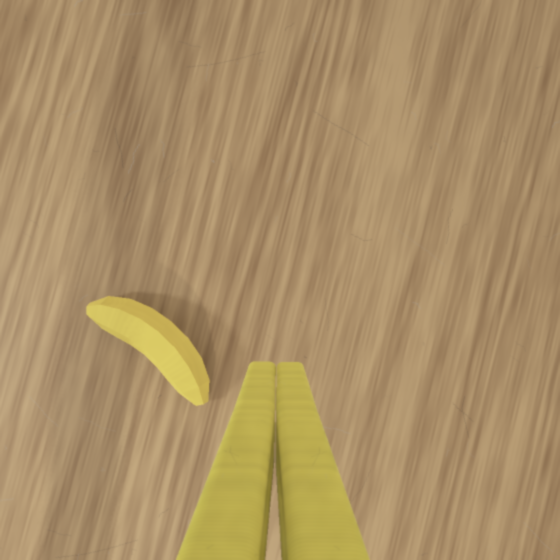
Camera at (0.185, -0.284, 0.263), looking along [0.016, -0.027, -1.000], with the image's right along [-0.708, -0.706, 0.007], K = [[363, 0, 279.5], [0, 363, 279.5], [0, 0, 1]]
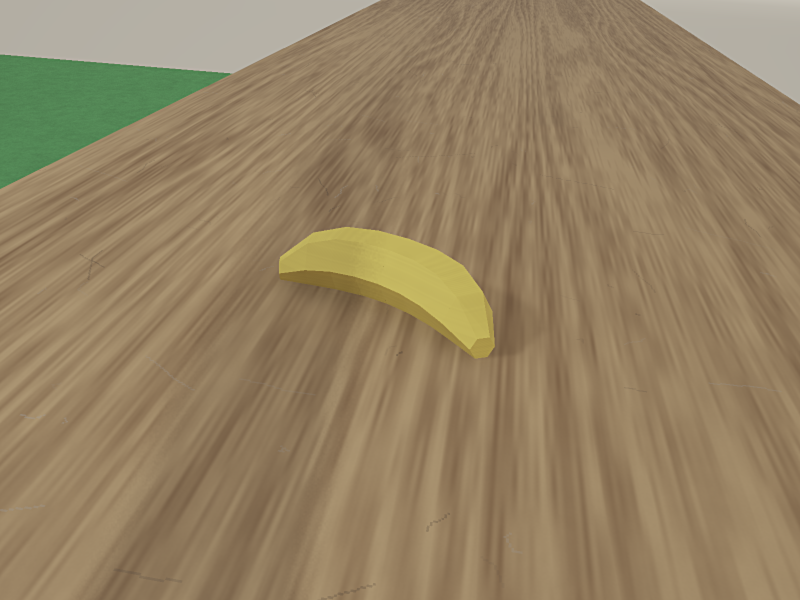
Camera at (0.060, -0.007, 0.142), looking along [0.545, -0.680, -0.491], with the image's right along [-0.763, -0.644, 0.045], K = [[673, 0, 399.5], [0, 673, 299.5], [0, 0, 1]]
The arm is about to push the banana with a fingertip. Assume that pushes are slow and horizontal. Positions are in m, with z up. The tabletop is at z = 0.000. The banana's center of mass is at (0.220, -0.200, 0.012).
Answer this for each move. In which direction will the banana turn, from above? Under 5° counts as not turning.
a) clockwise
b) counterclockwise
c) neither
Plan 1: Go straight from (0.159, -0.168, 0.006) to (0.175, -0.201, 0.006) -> b
